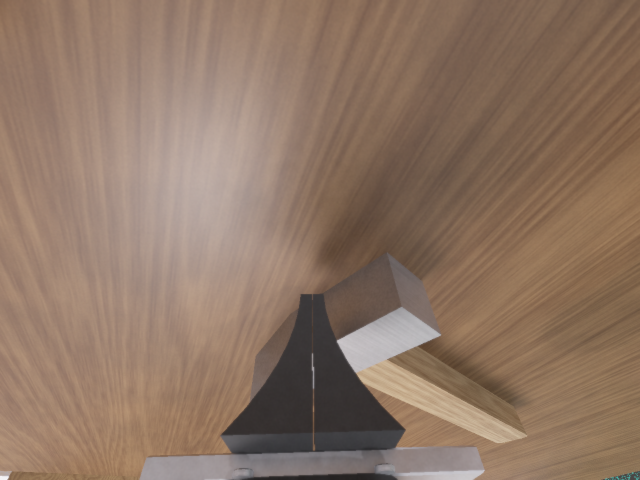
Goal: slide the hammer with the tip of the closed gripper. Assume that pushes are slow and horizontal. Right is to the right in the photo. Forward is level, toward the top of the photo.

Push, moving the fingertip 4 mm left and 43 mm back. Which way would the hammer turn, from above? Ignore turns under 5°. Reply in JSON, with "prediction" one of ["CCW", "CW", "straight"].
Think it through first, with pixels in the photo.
The push goes from (312, 303) to (306, 355).
In the photo, it goes mostly down.
The center of mass is at (352, 343).
The push's line passes left of the center of mass.
Pushing down, left of the center of mass, turns it counterclockwise.
Answer: {"prediction": "CCW"}
